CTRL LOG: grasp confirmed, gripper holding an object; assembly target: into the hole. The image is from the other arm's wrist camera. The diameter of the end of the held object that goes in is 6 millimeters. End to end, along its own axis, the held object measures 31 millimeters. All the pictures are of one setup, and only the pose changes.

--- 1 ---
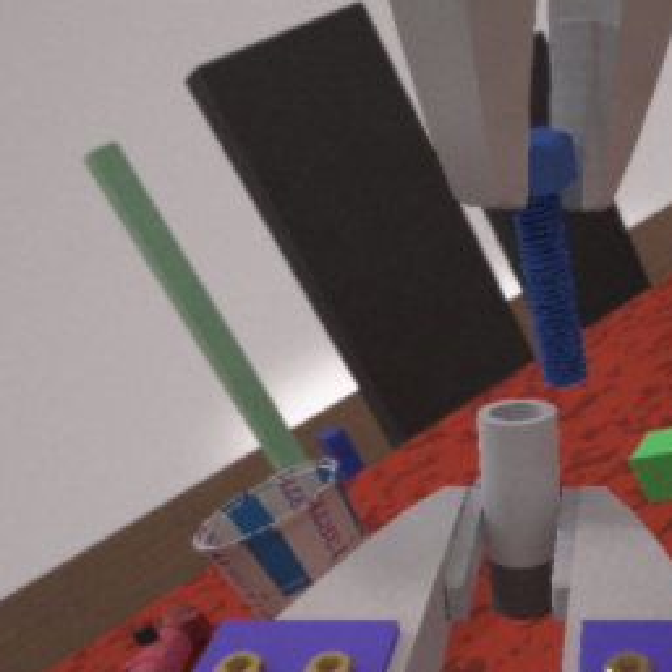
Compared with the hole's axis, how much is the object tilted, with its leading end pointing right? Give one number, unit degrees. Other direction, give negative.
7
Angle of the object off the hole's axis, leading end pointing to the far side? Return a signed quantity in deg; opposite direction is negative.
10
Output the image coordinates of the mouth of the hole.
[516, 411]

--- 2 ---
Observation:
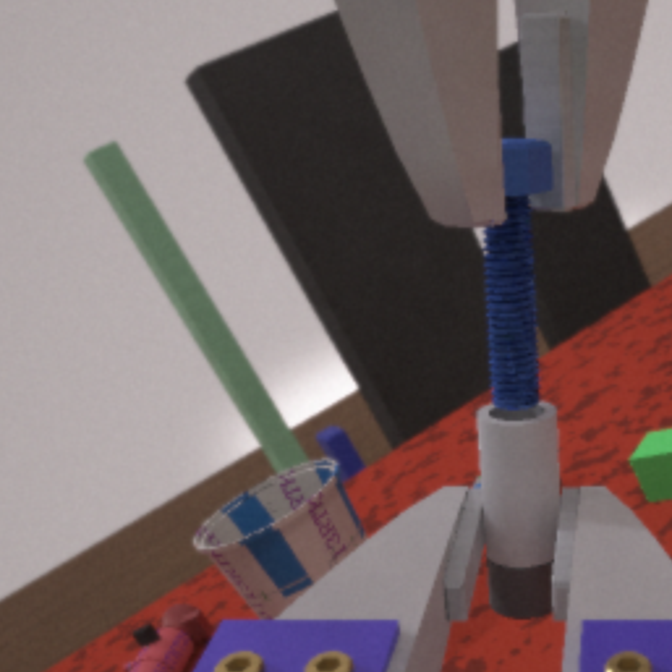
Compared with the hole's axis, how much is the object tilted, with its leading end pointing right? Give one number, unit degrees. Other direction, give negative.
0
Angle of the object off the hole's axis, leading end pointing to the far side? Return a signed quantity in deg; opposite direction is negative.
0
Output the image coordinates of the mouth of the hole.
[516, 411]

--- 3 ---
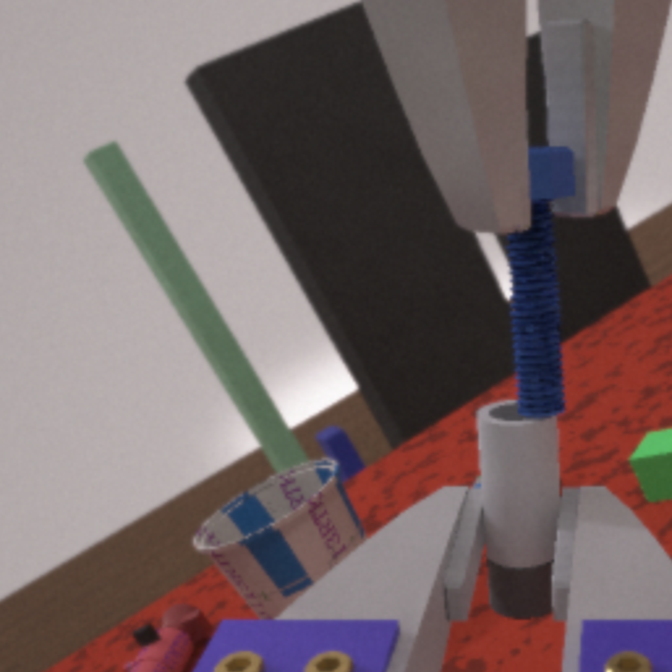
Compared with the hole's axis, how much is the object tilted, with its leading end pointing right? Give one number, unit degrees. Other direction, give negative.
1
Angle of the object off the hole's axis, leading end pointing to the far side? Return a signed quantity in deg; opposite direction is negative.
-4
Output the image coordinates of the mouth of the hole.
[516, 411]

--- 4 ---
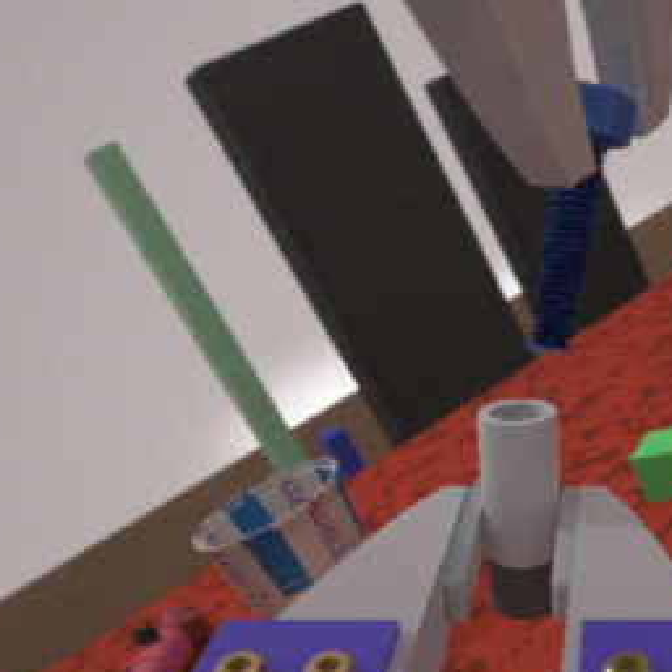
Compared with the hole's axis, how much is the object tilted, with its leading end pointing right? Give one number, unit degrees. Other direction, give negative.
-12
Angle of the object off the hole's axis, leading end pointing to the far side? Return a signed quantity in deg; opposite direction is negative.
-14
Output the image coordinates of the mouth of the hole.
[516, 411]

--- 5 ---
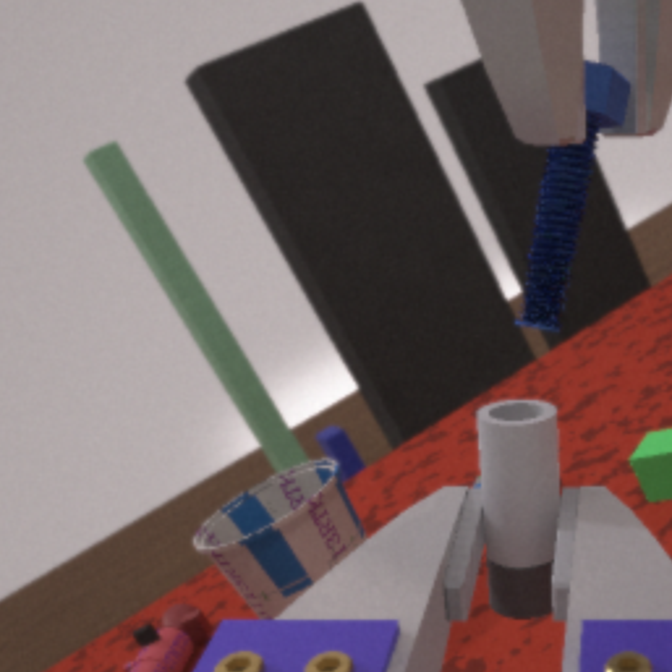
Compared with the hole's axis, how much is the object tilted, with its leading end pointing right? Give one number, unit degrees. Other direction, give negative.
-13
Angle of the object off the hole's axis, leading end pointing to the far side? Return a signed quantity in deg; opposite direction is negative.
-13
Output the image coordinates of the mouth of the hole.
[516, 411]

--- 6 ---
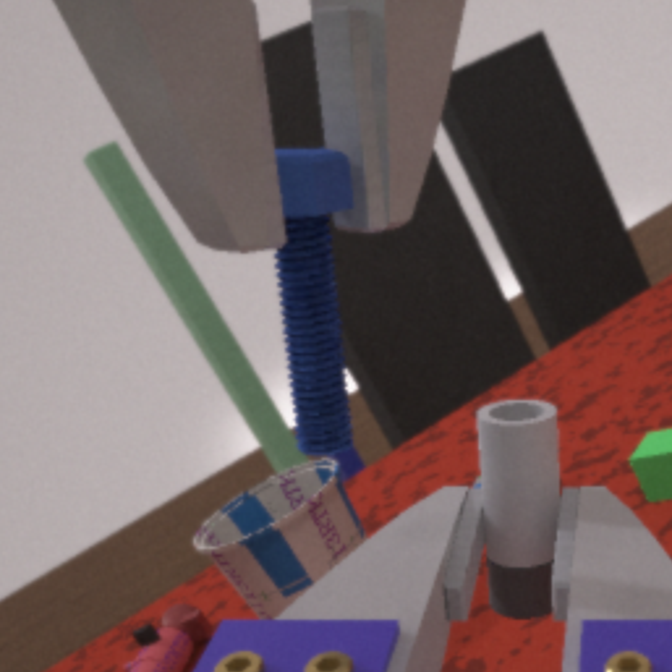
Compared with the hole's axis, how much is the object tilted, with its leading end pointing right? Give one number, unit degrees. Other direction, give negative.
0
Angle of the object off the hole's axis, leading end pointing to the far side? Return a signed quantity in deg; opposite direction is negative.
1
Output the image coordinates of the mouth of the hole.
[516, 411]

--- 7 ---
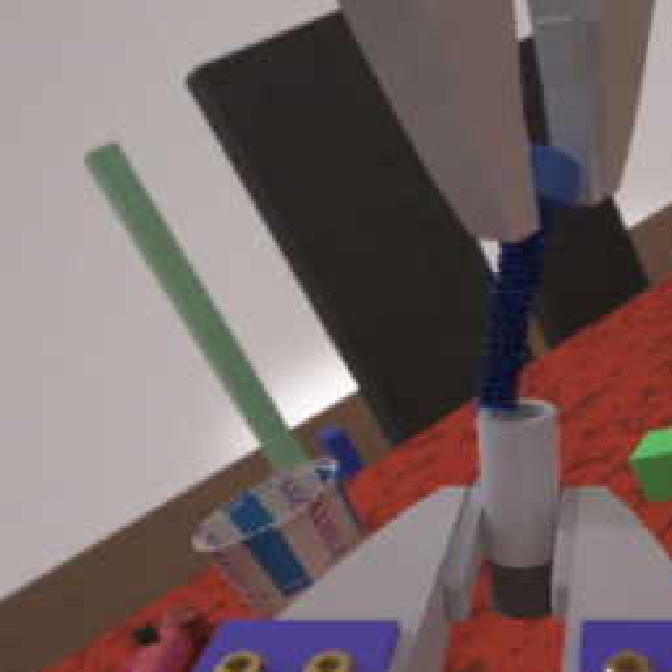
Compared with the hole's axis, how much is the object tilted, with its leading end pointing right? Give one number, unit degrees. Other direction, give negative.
-12
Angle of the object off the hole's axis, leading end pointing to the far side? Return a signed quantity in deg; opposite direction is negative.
-15
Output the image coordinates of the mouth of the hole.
[516, 411]
